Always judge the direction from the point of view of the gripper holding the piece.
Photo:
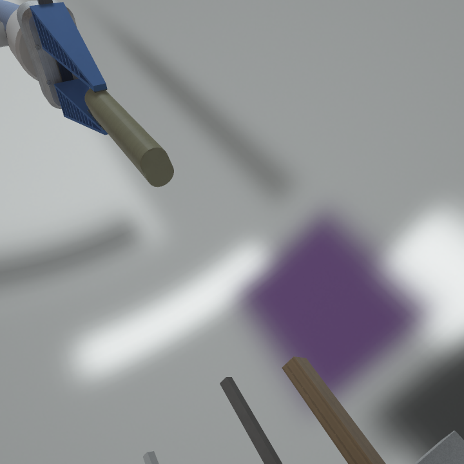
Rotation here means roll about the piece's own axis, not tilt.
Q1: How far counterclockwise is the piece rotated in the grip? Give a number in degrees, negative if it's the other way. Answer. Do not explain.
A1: -16
